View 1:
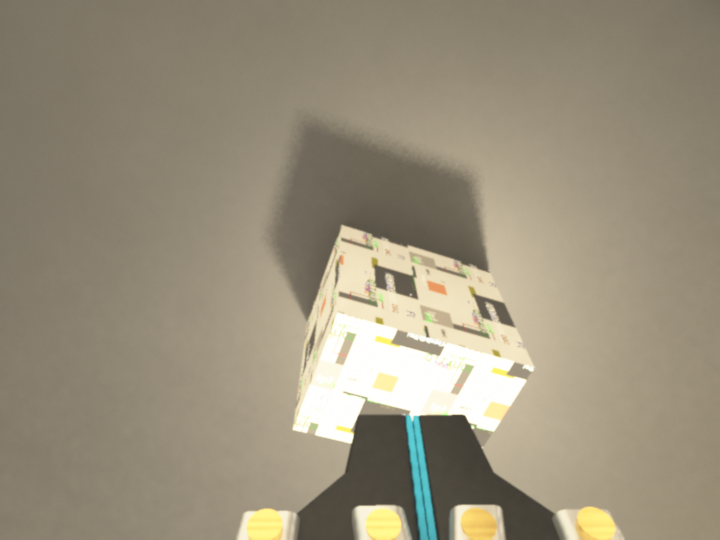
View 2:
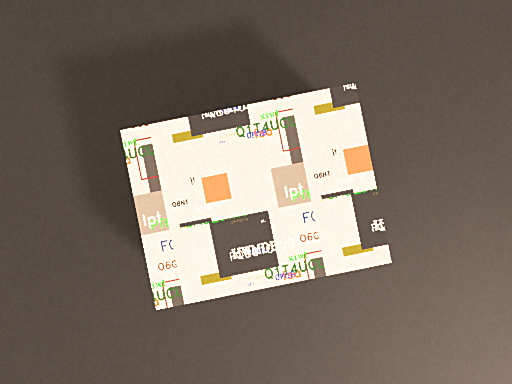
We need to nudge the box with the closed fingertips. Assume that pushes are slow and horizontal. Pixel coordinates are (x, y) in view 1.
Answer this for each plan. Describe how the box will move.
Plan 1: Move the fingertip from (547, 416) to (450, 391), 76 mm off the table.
It slides along with almost no turn.
